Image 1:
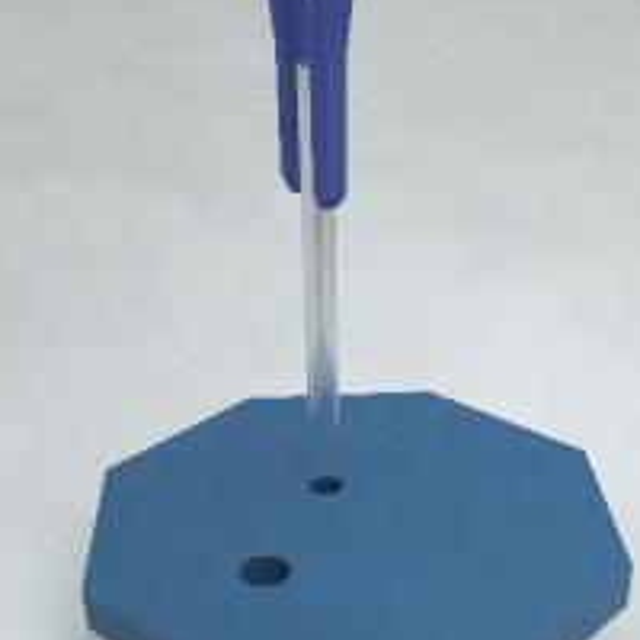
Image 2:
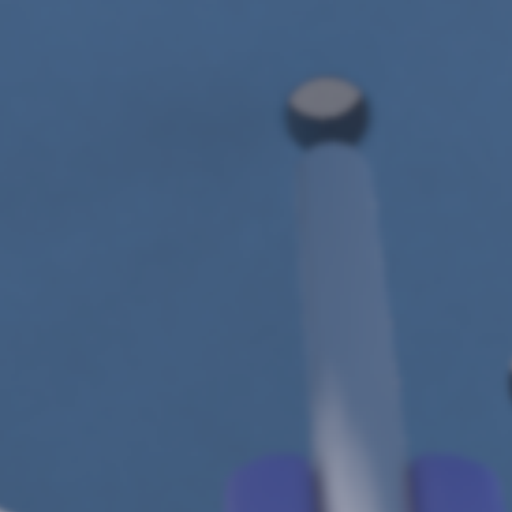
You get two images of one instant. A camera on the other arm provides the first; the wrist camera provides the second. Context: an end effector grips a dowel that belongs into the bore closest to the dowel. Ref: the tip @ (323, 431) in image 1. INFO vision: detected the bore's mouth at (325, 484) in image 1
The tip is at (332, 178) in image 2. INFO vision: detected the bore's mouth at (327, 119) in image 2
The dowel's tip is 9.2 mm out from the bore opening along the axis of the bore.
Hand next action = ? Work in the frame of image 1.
It's lined up and straight, so push it straight in.
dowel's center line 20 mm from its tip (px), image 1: (320, 305)
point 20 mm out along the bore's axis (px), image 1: (321, 365)
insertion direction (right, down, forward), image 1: [0.03, 0.82, 0.57]
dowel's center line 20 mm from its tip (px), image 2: (347, 328)
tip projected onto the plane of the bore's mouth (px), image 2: (327, 119)
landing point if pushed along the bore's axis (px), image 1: (325, 484)
